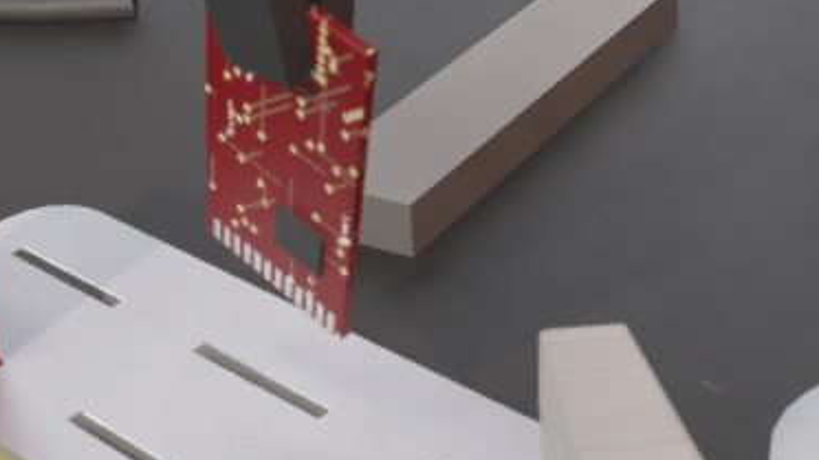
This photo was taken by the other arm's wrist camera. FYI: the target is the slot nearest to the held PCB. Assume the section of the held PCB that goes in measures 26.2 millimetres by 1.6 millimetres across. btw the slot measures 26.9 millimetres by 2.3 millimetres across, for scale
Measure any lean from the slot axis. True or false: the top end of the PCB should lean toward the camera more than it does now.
False

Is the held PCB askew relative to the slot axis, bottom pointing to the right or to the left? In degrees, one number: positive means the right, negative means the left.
-6

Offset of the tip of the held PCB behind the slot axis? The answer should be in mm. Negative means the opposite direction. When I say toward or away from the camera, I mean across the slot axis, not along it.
-2.3
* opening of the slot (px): [258, 378]
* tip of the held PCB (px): [276, 282]
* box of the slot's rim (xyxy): [191, 342, 330, 417]
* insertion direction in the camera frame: [0.08, 0.81, 0.58]
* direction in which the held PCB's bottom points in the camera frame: [-0.07, 0.60, 0.80]
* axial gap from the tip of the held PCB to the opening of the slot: 16.6 mm
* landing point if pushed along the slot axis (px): [289, 383]
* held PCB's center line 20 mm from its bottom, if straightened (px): [259, 147]
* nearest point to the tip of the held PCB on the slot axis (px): [244, 277]
